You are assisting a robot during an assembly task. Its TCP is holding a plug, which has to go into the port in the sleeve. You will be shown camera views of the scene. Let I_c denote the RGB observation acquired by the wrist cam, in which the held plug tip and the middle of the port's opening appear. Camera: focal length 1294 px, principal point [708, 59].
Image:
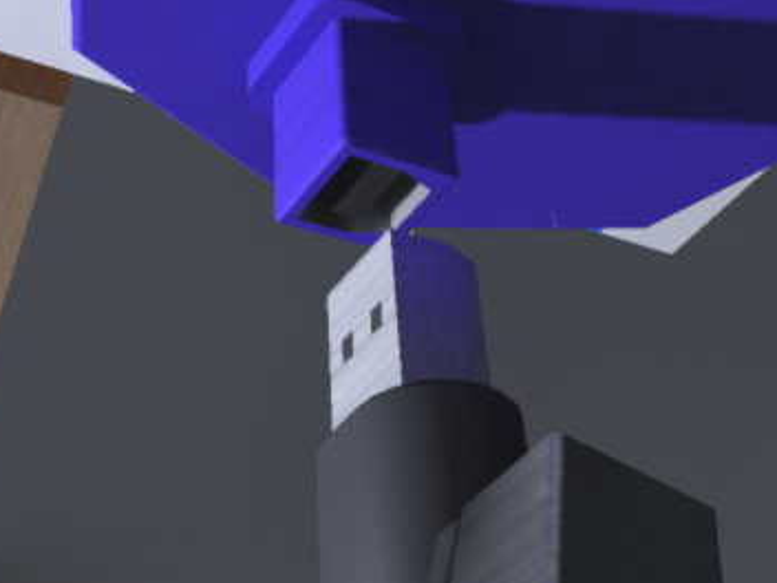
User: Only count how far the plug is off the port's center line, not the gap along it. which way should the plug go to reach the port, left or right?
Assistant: left

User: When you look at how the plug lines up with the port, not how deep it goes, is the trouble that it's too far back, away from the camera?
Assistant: No

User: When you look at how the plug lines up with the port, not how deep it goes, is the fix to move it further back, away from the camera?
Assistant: Yes

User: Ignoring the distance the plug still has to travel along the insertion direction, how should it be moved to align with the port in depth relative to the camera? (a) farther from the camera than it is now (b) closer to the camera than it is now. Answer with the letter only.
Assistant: a
